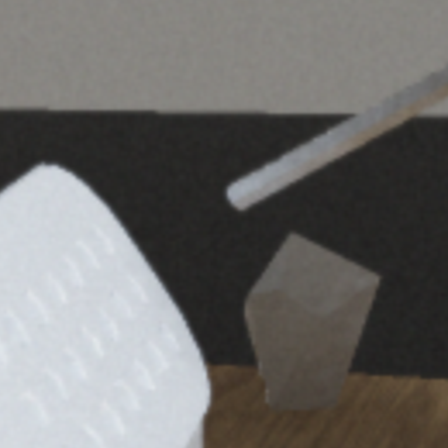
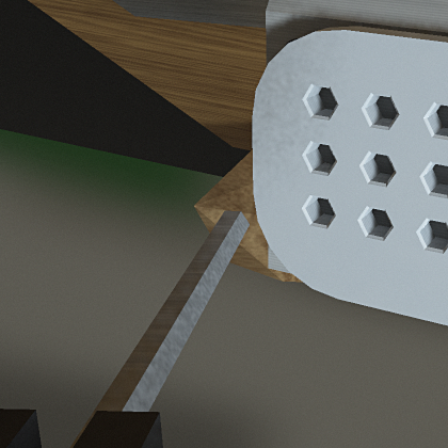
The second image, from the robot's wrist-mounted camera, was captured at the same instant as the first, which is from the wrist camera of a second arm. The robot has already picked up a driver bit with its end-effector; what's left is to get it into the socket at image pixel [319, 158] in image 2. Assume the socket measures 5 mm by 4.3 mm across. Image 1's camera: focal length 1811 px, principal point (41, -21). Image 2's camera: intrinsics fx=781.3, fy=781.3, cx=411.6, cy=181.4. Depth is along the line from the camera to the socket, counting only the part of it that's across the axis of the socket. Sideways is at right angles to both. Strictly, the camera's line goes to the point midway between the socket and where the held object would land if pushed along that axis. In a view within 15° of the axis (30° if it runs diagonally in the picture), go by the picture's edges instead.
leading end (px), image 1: (235, 197)
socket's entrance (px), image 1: (136, 290)
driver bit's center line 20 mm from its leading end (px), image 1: (337, 141)
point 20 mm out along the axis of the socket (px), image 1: (244, 219)
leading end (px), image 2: (233, 223)
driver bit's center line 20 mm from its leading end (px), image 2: (192, 293)
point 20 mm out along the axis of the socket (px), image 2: (247, 202)
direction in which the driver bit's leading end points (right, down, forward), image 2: [0.00, -0.32, 0.95]
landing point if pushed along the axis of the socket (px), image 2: (307, 176)
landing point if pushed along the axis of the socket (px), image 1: (126, 269)
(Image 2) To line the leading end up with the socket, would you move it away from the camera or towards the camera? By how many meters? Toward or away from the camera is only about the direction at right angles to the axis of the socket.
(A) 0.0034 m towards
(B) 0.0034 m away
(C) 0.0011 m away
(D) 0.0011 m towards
A
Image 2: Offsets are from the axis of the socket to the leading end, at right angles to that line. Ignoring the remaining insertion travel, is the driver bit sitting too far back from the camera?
Yes.
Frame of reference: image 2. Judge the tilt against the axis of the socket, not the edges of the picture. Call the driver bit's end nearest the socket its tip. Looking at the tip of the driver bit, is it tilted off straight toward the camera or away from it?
Away
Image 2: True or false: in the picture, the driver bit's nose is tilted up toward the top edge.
True
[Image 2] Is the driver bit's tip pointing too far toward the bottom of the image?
No
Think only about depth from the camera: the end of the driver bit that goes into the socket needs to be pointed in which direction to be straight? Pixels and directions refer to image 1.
Toward the camera
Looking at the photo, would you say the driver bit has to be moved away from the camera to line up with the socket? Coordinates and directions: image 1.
No
